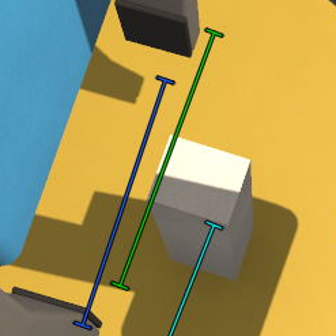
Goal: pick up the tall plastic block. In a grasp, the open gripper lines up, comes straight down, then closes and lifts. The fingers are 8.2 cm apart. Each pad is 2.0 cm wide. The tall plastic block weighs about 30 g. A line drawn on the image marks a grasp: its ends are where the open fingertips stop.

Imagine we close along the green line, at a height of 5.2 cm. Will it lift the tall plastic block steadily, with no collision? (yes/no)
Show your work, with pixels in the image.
Open fingertips: (119, 285) and (214, 32)
Way in: clear.
The fingers overlap it by 2.5 cm from their tips.
Width at the pads: 2.2 cm
Once gripped, the pads press on it head-on.
Weight: about 30 g
Center of mass: (206, 215), 1.0 cm horizontally from the middle of where it's gripped
The pads can hold that.
Answer: yes
